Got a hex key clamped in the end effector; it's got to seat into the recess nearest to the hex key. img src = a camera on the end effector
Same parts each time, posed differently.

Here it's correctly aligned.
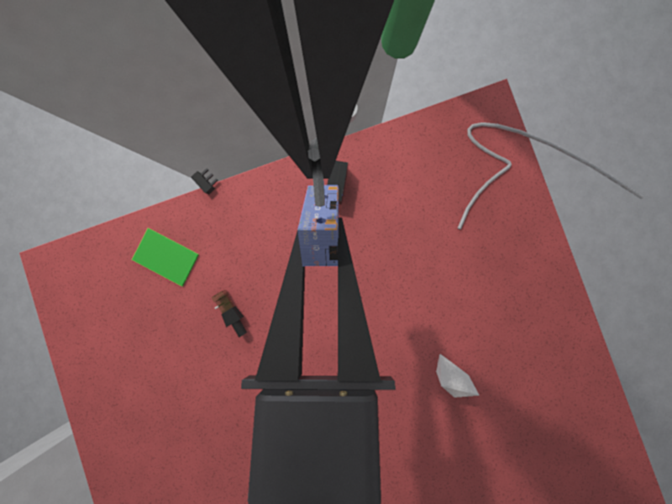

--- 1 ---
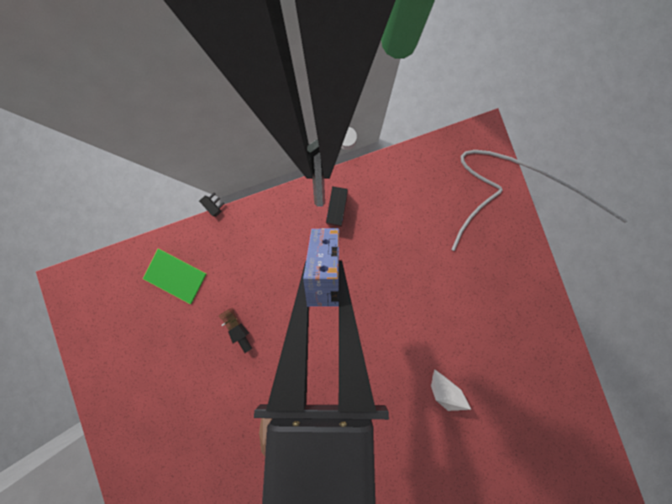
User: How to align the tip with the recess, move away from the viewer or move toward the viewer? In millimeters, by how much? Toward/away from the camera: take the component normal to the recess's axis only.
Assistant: Toward, 3.8 mm
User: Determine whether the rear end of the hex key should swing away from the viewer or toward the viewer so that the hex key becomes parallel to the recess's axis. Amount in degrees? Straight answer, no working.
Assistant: Away, 2°
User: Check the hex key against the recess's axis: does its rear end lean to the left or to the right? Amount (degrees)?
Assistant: 0°
